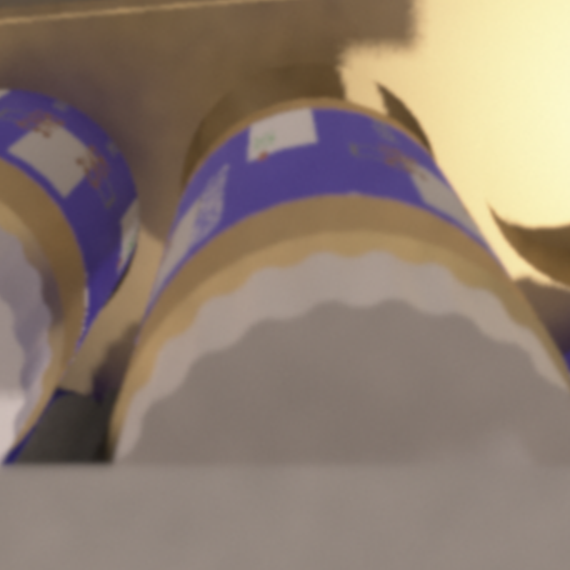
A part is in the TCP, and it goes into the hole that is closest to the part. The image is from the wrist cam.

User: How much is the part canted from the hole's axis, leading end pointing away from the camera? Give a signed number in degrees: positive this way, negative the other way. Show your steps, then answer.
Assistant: If it were straight, the part would be seen about 18° from end-on
It's seen about 17° from end-on
Its rear end leans 18 - 17 = 1° towards the camera, so its leading end points away from the camera
Answer: 1
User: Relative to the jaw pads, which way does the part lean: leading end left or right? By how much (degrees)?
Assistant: left, 4 deg
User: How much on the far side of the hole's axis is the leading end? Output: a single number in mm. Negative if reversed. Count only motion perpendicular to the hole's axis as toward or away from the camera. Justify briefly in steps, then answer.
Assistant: Leading end at (316, 235), hole at (310, 192)
Gap along the axis ≈ 22.1 mm
Pushed straight in, it lands at (319, 196)
Its miss has a component of 2.8 px away from the camera
Scale that way ≈ 5.54 px/mm
Offset = 2.8 / 5.54 = 0.5 mm
Answer: 0.5
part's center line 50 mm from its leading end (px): (335, 369)
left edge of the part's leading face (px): (188, 225)
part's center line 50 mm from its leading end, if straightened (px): (304, 377)
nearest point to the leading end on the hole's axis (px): (305, 231)
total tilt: 4 deg
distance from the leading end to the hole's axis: 1.8 mm
